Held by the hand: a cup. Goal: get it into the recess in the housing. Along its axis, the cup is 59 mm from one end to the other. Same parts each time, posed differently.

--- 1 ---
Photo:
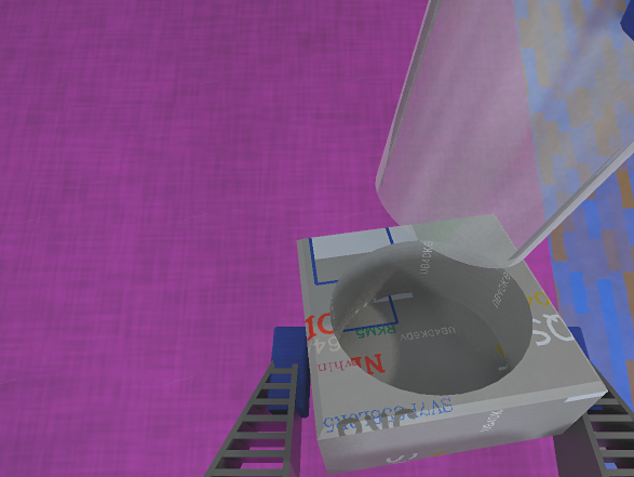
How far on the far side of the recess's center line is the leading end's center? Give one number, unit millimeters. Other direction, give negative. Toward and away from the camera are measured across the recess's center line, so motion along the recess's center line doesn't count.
13.4

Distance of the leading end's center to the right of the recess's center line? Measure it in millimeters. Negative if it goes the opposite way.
1.4

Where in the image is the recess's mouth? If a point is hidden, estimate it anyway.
(428, 305)

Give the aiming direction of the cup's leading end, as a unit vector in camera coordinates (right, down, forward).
[-0.31, 0.61, 0.73]

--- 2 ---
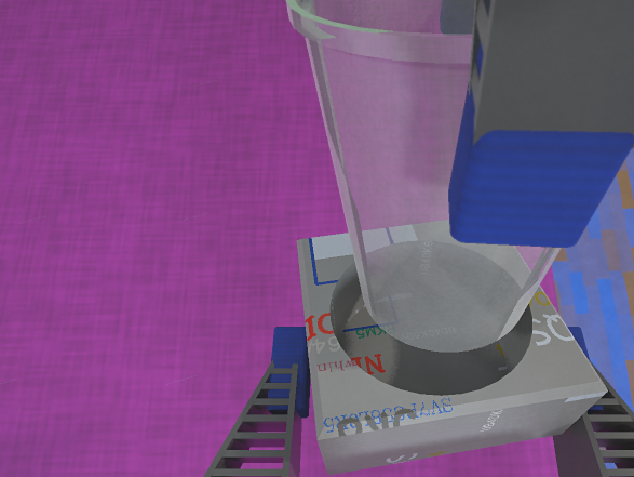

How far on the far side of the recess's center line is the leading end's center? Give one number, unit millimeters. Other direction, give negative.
1.8

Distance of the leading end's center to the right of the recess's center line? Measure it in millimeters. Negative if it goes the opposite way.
2.2

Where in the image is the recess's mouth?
(428, 305)

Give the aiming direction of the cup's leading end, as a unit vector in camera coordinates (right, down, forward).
[0.09, 0.61, 0.79]

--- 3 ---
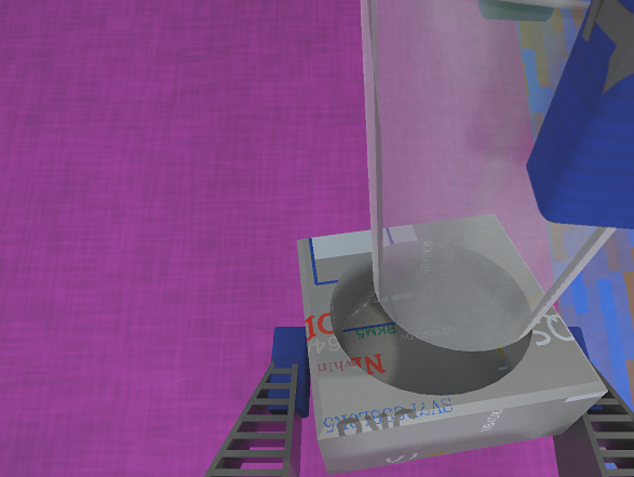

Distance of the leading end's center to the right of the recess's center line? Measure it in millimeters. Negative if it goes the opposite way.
5.4

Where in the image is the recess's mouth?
(428, 305)

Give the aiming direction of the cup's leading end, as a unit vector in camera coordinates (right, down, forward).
[-0.01, 0.61, 0.80]

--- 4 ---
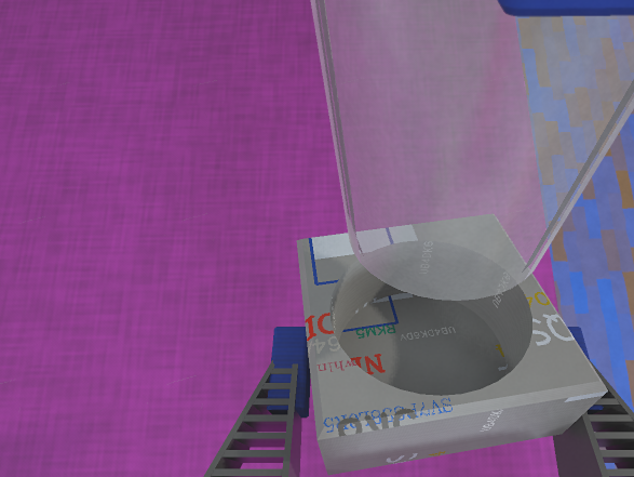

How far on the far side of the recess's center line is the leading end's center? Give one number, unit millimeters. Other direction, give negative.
0.0

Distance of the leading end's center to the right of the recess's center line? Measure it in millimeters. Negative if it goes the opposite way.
0.0

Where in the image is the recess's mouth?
(428, 305)

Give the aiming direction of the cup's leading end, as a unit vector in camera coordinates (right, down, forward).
[0.04, 0.61, 0.79]

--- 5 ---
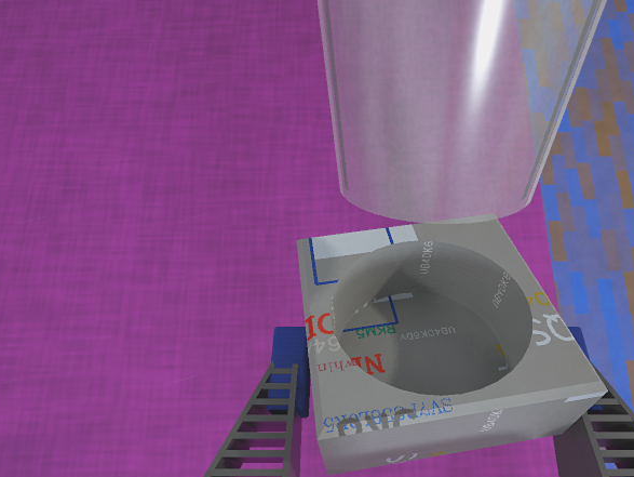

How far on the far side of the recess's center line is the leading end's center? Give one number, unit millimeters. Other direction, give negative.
7.9

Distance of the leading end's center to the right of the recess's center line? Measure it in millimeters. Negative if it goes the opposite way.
-3.6

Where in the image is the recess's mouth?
(428, 305)

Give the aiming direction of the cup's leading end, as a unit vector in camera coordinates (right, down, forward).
[0.02, 0.78, 0.63]

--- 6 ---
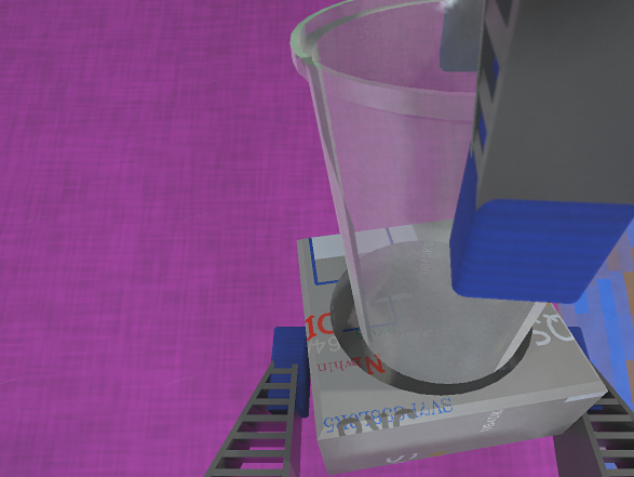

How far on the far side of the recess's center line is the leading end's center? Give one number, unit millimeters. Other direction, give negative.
-4.1

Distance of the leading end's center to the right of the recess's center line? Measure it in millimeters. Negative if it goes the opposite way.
2.7

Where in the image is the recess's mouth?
(428, 305)

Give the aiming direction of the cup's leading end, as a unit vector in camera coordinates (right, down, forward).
[0.06, 0.64, 0.77]
